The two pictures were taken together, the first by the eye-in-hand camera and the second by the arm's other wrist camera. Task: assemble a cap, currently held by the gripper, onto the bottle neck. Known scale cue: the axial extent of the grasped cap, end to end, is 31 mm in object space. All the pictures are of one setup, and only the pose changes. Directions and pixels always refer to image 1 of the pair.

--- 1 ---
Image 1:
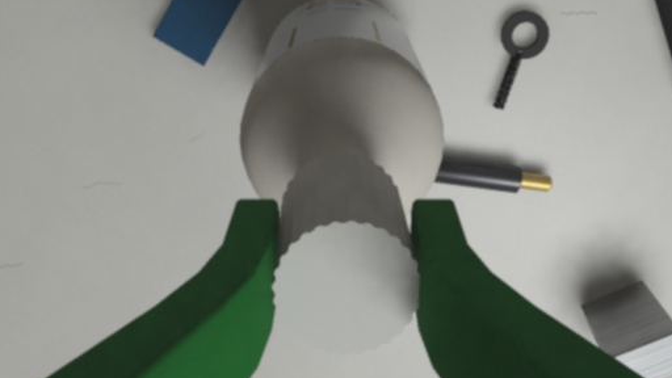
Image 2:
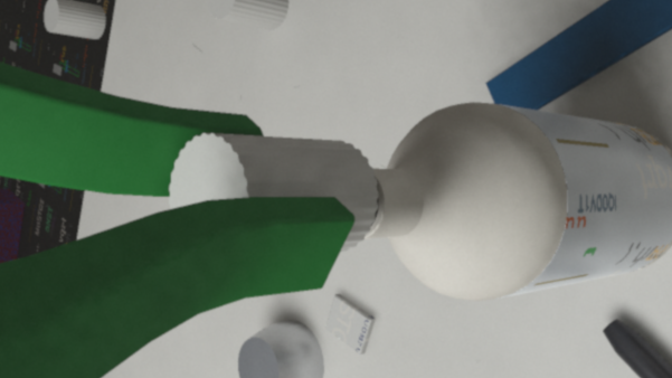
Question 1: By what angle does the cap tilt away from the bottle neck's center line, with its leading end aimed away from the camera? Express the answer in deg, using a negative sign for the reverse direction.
0
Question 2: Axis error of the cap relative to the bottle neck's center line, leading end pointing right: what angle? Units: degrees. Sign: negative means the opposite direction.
-1
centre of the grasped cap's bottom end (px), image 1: [341, 209]
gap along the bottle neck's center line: 6 mm

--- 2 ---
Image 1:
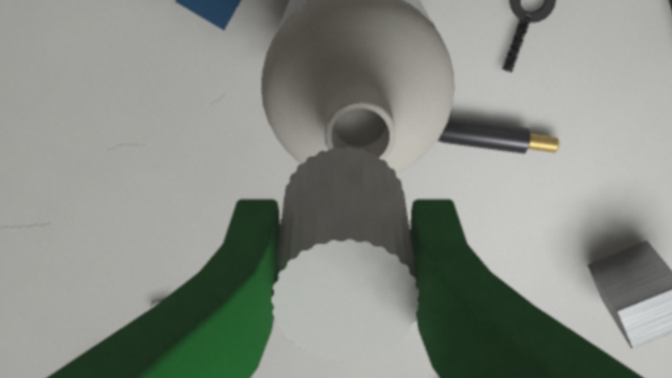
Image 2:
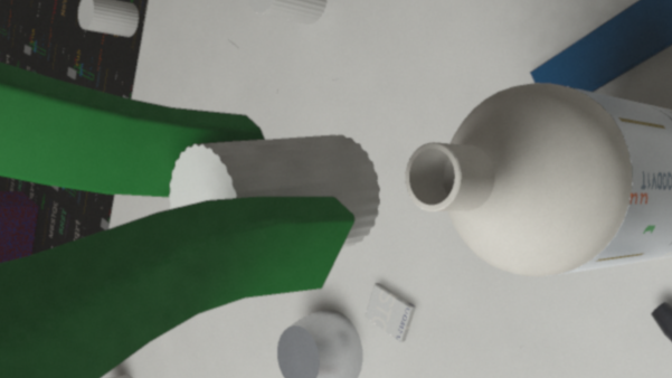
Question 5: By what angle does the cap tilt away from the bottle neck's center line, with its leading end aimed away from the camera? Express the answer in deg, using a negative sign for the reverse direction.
-7
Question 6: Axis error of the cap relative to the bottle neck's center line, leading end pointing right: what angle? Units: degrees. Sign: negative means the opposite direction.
0
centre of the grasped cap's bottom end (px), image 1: [344, 201]
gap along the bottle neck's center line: 21 mm

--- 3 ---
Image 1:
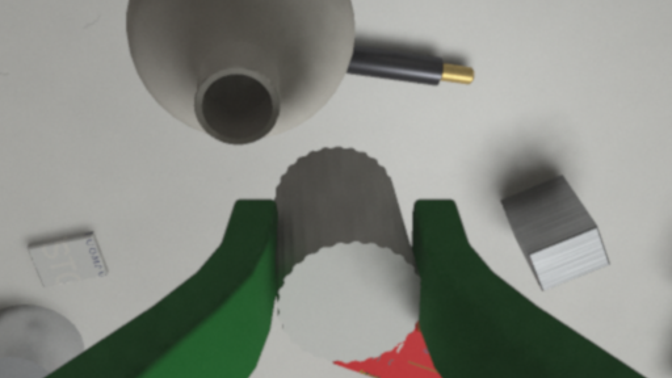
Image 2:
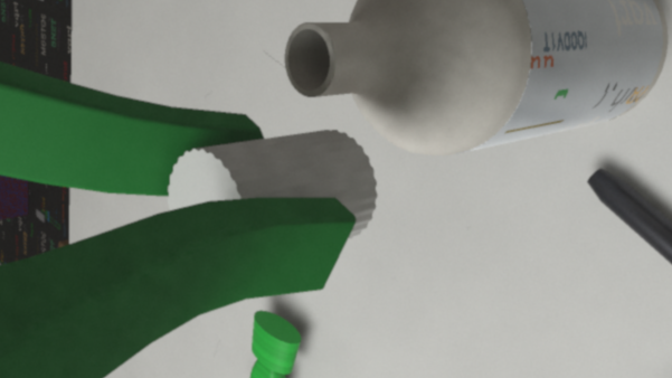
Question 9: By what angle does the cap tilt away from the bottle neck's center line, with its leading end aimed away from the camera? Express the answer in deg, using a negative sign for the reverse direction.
0
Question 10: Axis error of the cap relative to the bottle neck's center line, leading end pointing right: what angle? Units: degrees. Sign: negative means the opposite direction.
0
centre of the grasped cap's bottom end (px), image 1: [334, 200]
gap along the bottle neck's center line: 0 mm

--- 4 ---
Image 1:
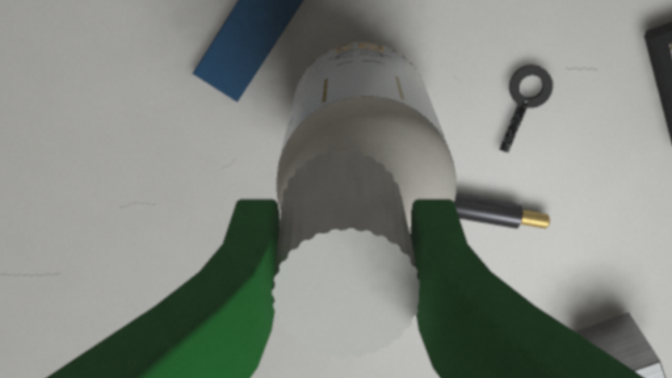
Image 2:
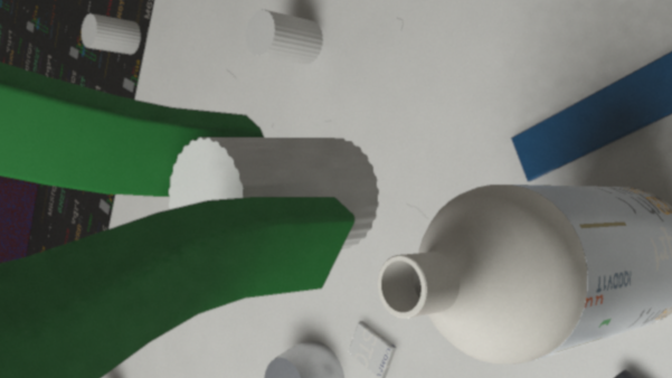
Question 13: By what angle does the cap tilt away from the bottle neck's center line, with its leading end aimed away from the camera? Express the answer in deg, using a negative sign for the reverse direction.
-3
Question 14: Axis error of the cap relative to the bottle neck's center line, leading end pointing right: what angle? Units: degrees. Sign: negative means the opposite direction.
-1
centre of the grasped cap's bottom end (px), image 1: [342, 206]
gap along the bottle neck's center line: 27 mm

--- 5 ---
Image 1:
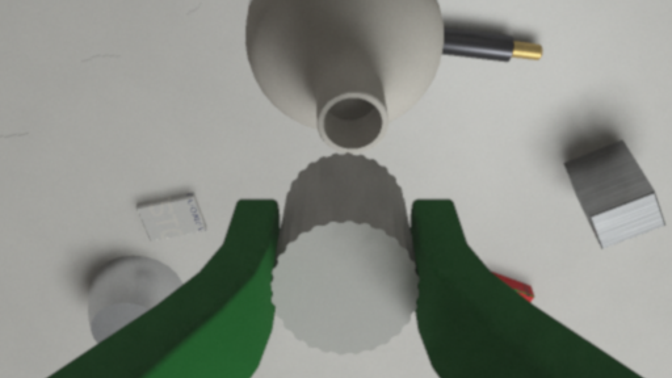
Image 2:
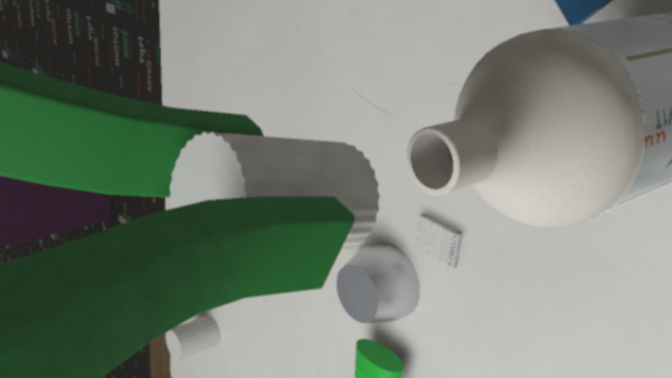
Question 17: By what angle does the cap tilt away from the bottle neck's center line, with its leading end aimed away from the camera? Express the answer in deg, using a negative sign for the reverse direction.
+14
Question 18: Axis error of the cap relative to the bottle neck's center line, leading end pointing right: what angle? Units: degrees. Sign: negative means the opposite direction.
+1
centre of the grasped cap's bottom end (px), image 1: [345, 209]
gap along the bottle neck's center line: 22 mm

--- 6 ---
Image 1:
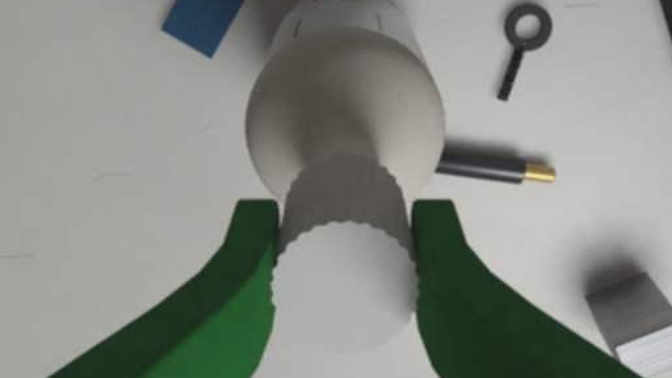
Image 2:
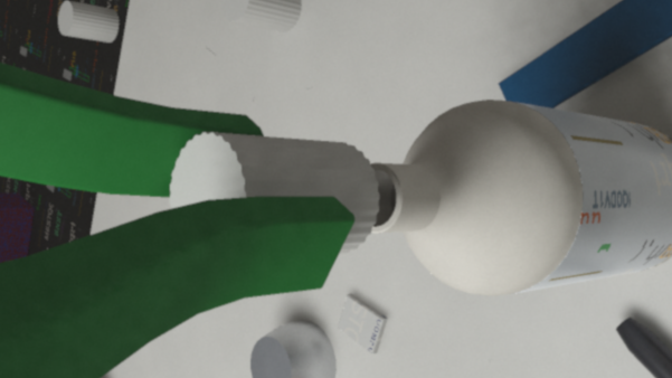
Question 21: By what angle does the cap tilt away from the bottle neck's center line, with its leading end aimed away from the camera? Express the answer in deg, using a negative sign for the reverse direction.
0
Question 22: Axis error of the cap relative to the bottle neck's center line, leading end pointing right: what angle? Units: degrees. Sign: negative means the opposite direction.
0
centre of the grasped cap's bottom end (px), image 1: [345, 209]
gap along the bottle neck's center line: 11 mm
